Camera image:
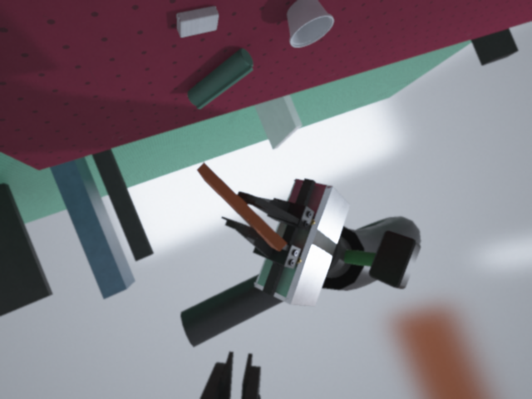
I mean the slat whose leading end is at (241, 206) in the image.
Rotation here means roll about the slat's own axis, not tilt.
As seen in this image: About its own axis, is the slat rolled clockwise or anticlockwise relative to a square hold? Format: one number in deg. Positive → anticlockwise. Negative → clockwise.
-23

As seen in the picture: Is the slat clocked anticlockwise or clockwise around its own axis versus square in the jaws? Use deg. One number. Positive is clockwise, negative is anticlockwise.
+23

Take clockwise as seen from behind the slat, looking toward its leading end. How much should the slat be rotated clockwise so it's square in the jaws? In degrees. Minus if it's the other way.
+23
